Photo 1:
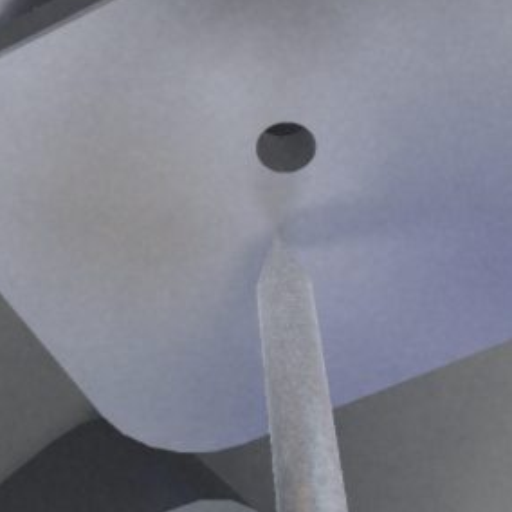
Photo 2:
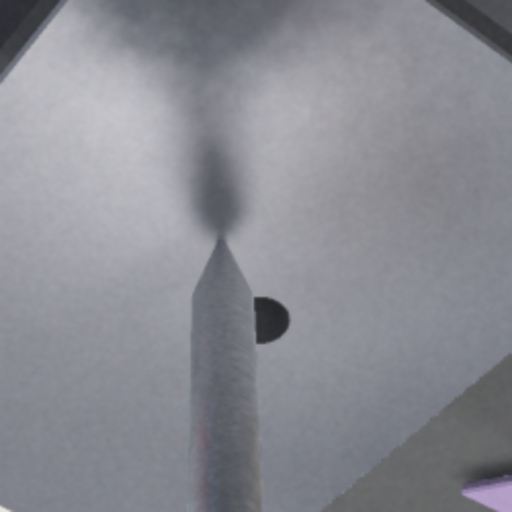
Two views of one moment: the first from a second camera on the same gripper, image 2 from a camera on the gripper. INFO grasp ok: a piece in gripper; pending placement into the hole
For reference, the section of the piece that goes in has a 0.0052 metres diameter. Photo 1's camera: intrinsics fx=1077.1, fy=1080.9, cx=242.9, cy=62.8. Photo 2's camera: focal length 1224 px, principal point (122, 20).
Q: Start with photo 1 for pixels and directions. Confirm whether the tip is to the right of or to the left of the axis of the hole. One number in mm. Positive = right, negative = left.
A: -1.6
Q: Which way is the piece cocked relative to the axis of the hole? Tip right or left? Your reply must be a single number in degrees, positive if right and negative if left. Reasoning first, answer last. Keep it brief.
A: Tip at (277, 235)
30 mm back along its center line: (309, 487)
If it were straight, that would be at (296, 482)
The difference has a component of 12.2 px right
At about 13.11 px/mm, that's 12.2 / 13.11 = 0.9 mm
Its tail end leans asin(0.9 / 30) = 2° that way, so its tip points left
Answer: -2
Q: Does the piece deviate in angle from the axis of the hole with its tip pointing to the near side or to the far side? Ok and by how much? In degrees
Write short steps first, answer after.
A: If it were straight, the piece would be seen about 38° from end-on
It's seen about 39° from end-on
Its tail end leans 39 - 38 = 1° to the far side, so its tip points to the near side
Answer: near side, 1°
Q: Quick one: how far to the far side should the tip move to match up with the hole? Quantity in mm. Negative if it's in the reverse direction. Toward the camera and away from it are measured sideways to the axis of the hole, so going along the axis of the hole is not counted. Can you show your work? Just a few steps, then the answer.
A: Photo 1: tip at (277, 235), hole at (286, 147)
Photo 2: tip at (221, 241), hole at (258, 320)
Let g be the gap along the axis, d the offset away from photo 1's camera, and s the offset to the right in photo 1
s ≈ -1.6 mm
In photo 1 it looks 8.6 mm out along the axis: 0.55 g + 0.83 d + 0.01 s = 8.6
In photo 2 it looks -7.1 mm out along the axis: 0.67 g - 0.68 d + 0.29 s = -7.1
Solving: g = 0.4 mm, d = 10.1 mm
Answer: -10.1
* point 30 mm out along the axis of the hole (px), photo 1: (309, 379)
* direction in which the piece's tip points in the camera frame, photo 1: [-0.05, -0.50, 0.86]
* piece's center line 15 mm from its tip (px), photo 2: (223, 361)
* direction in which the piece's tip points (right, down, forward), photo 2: [0.06, -0.47, 0.88]
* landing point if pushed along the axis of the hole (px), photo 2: (221, 239)
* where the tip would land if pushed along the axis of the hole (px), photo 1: (277, 233)
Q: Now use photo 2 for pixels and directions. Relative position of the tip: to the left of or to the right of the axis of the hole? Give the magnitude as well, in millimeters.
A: left, 2.7 mm
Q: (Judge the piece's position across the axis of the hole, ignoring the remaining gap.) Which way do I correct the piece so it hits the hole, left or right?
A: right
